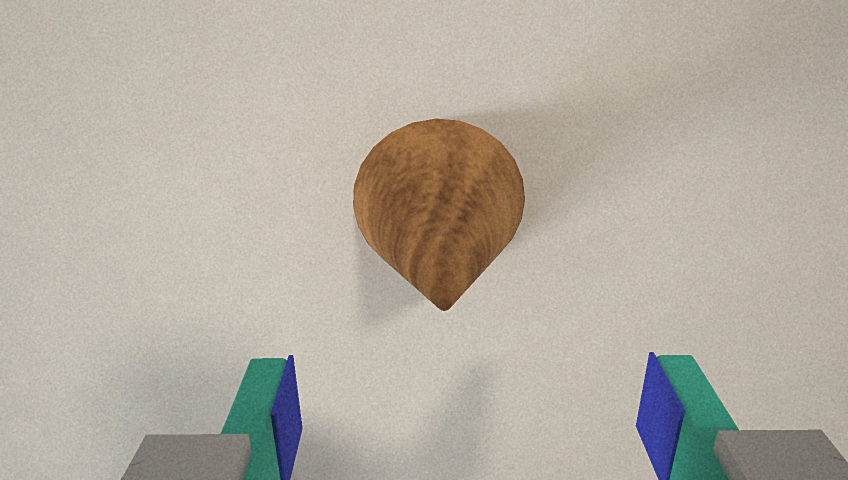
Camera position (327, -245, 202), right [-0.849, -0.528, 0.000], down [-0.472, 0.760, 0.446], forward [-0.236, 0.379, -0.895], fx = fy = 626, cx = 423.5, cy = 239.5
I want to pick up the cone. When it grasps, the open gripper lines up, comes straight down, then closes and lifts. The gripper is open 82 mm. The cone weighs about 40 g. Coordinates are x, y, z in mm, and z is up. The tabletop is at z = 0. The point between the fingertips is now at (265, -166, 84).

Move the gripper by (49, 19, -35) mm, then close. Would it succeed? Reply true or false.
false

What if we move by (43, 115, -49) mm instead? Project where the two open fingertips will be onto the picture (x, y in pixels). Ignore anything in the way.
(72, 464) and (298, 463)

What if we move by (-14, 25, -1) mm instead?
(304, 478) and (619, 476)
